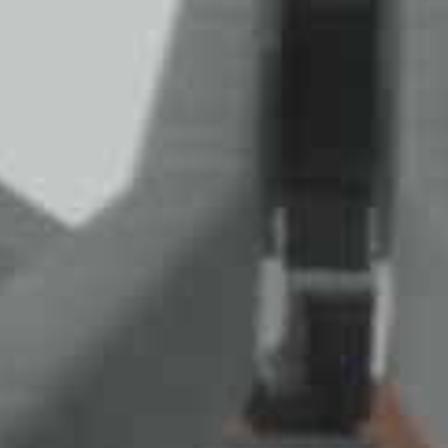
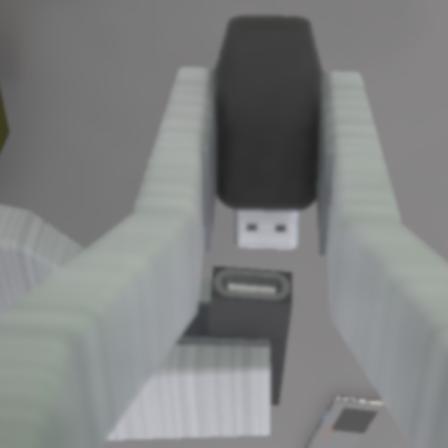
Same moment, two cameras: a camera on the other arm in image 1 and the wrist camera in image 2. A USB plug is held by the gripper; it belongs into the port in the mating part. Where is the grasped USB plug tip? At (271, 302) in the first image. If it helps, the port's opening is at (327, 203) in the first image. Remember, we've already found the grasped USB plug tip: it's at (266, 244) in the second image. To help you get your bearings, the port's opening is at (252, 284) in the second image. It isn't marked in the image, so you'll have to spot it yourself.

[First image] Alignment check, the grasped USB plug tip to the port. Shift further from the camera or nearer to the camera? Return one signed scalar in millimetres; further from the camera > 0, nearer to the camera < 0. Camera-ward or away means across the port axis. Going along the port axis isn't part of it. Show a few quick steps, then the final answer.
The first image: tip at (271, 302), port at (327, 203)
The second image: tip at (266, 244), port at (252, 284)
Let g be the gap along the axis, d the offset away from the first image's camera, and s the offset to the right in the first image
s ≈ -3.8 mm
In the first image it looks 7.1 mm out along the axis: 0.65 g - 0.76 d - 0.02 s = 7.1
In the second image it looks 1.3 mm across the axis (right is positive): 1.0 d - 0.02 s = 1.3
Solving: g = 12.2 mm, d = 1.2 mm
So: -1.2
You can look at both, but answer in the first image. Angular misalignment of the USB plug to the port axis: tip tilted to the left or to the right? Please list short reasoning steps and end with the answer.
Tip at (271, 302)
10 mm back along its center line: (297, 392)
If it were straight, that would be at (272, 385)
The difference has a component of 24.6 px to the right
At about 13.31 px/mm, that's 24.6 / 13.31 = 1.8 mm
Its rear end leans asin(1.8 / 10) = 10° that way, so its tip points to the left
So: left
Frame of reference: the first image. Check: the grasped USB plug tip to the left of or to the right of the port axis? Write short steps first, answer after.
Tip at (271, 302), port at (327, 203)
Gap along the axis ≈ 12.3 mm
Pushed straight in, it lands at (270, 188)
Its miss has a component of 57.2 px to the left
Scale that way ≈ 14.91 px/mm
Offset = 57.2 / 14.91 = 3.8 mm
So: left
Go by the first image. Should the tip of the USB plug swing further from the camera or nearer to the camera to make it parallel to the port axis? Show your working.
Tip at (271, 302)
10 mm back along its center line: (297, 392)
If it were straight, that would be at (272, 385)
The difference has a component of 7.6 px nearer to the camera
At about 11.58 px/mm, that's 7.6 / 11.58 = 0.7 mm
Its rear end leans asin(0.7 / 10) = 4° that way, so its tip points further from the camera
So: nearer
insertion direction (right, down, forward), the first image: [0.00, -0.80, -0.60]
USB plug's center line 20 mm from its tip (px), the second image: (268, 105)
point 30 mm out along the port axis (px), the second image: (267, 117)
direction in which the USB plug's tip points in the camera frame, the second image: [0.01, 0.94, 0.35]
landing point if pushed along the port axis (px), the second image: (259, 307)
